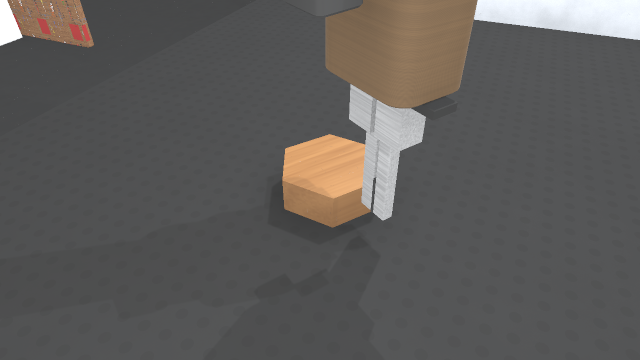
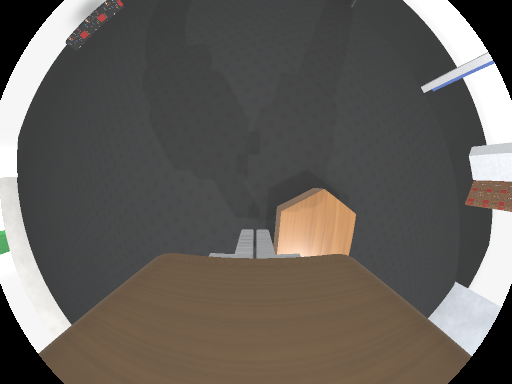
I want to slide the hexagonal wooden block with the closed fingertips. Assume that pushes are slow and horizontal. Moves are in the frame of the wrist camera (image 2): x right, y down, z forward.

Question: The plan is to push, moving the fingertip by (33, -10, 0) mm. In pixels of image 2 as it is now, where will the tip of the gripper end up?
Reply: (291, 223)

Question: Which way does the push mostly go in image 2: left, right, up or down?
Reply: right

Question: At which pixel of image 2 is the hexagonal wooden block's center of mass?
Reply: (313, 232)

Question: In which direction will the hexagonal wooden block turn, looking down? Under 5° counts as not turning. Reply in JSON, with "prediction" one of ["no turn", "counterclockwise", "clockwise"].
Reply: {"prediction": "clockwise"}
